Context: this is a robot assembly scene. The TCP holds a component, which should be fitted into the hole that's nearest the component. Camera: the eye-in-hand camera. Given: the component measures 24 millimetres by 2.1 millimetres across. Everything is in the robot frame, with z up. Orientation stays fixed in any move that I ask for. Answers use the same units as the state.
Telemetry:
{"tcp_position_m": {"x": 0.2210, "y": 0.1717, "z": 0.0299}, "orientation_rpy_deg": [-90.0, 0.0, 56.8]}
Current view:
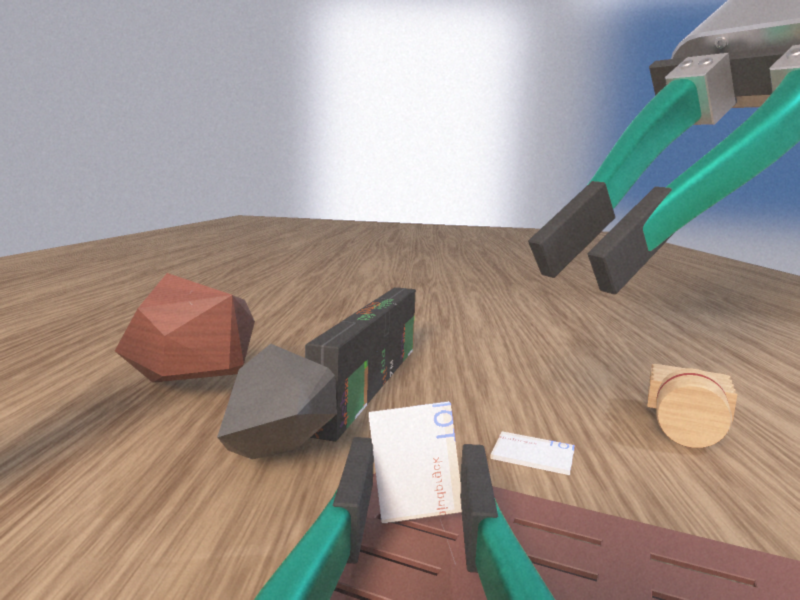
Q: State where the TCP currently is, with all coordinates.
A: {"x": 0.2210, "y": 0.1717, "z": 0.0299}
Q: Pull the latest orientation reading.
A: [-90.0, 0.0, 56.8]
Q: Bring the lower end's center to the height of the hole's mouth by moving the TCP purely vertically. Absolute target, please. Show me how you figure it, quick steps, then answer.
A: Now at {"x": 0.2210, "y": 0.1717, "z": 0.0299}
Move by {"x": 0.0000, "y": 0.0000, "z": -0.0021}
x: 0.2210 + 0.0000 = 0.2210
y: 0.1717 + 0.0000 = 0.1717
z: 0.0299 - 0.0021 = 0.0278
Answer: {"x": 0.2210, "y": 0.1717, "z": 0.0278}
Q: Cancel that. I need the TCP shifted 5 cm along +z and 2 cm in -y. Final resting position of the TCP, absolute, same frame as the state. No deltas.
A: {"x": 0.2210, "y": 0.1517, "z": 0.0799}
